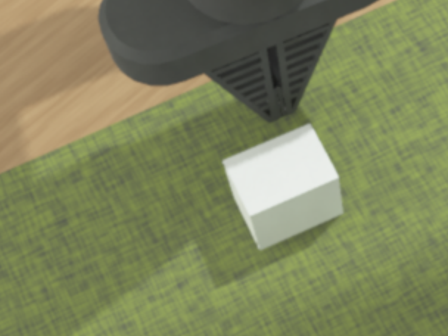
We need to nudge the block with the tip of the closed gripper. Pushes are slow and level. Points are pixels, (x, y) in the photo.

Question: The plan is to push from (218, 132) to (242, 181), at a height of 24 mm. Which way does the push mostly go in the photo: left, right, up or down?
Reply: down

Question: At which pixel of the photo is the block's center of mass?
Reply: (284, 187)

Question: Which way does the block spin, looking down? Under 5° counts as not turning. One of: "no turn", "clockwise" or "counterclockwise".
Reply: counterclockwise
